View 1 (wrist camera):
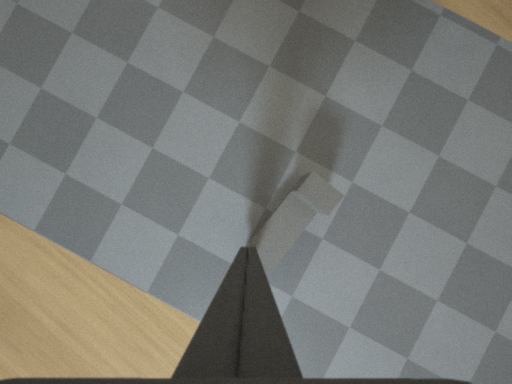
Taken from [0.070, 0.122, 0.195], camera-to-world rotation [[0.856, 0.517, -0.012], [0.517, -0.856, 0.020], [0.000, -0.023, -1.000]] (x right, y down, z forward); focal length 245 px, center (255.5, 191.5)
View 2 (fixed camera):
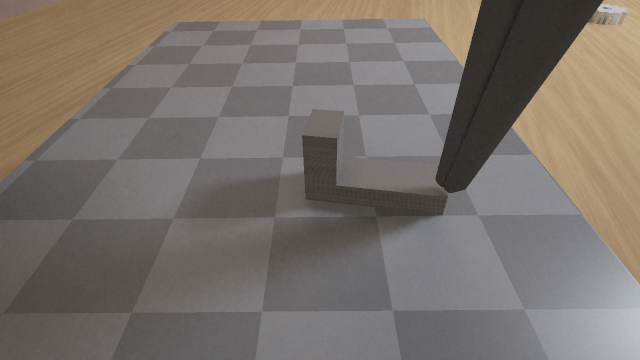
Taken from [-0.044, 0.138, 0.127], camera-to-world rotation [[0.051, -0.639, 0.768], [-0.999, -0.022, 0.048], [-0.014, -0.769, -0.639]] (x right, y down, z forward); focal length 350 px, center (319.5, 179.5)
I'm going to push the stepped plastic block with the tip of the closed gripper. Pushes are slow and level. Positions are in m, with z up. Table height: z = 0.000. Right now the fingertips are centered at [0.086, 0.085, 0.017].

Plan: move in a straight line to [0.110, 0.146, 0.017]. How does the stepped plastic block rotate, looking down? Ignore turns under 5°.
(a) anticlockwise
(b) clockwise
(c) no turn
c

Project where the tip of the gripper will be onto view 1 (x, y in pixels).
[320, 197]

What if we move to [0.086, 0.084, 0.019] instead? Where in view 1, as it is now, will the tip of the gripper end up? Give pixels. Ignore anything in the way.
[247, 253]

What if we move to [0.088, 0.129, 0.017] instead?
[282, 201]

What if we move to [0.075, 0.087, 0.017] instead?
[236, 242]

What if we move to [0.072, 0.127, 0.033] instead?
[262, 192]

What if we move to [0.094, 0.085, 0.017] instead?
[257, 258]
